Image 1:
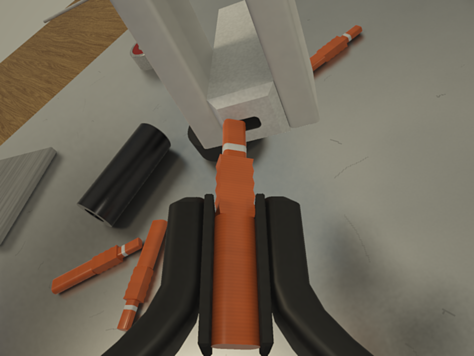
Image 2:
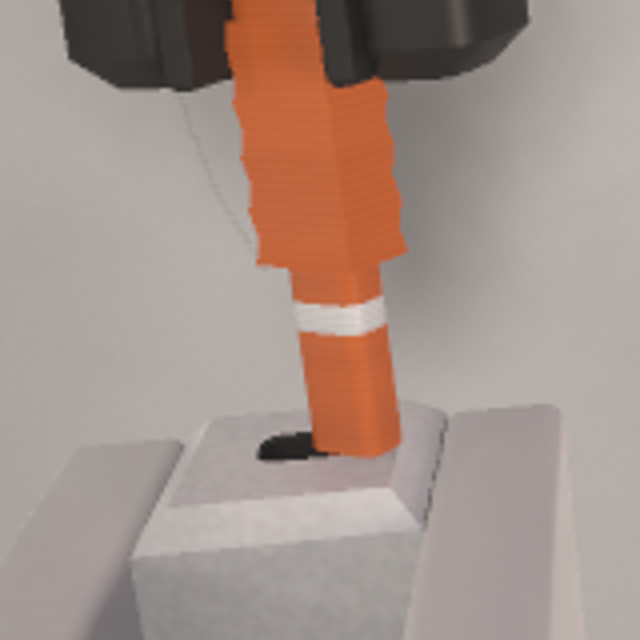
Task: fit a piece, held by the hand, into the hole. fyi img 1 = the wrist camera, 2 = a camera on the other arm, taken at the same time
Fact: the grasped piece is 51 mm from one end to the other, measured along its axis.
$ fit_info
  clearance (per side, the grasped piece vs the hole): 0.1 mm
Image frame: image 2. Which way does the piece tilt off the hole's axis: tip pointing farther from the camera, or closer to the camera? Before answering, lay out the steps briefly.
Tip at (358, 445)
20 mm back along its center line: (314, 128)
If it were straight, that would be at (316, 134)
The difference has a component of 7.5 px farther from the camera
At about 4.34 px/mm, that's 7.5 / 4.34 = 1.7 mm
Its back end leans asin(1.7 / 20) = 5° that way, so its tip points closer to the camera
Answer: Closer
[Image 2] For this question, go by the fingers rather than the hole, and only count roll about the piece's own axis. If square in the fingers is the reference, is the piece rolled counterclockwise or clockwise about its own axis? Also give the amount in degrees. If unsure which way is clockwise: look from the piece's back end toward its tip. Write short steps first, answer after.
Across its tip, its midline runs from (340, 455) to (377, 436)
Square in the fingers, that would run from (345, 455) to (371, 435)
So it's rolled about 14° clockwise
Answer: 14° clockwise
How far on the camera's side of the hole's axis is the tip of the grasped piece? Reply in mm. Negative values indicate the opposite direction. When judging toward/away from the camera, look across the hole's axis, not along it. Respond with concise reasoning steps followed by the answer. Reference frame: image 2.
Image 2: tip at (358, 445), hole at (308, 445)
Image 1: tip at (234, 123), hole at (248, 124)
Let g be the gap along the axis, d the offset away from image 2's camera, and s the offset to the right in image 2
s ≈ 2.9 mm
In image 2 it looks -0.6 mm out along the axis: 0.91 g + 0.41 d - 0.01 s = -0.6
In image 1 it looks -3.6 mm across the axis (right is positive): 0.52 d - 0.85 s = -3.6
Solving: g = 0.4 mm, d = -2.2 mm
Answer: 2.2
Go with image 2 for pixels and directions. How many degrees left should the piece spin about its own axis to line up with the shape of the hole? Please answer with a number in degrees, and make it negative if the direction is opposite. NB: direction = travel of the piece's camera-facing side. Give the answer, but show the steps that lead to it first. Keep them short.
Across its tip, its midline runs from (340, 455) to (377, 436)
Matched to the hole, that would run from (355, 455) to (362, 436)
So it's rolled about 35° left
Answer: -35
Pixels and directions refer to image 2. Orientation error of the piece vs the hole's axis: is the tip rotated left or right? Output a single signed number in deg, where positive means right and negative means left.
0
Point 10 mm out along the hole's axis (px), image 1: (247, 154)
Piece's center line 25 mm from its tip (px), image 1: (234, 213)
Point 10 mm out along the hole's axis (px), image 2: (286, 295)
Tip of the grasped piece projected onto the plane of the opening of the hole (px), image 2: (359, 450)
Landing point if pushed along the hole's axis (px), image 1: (234, 123)
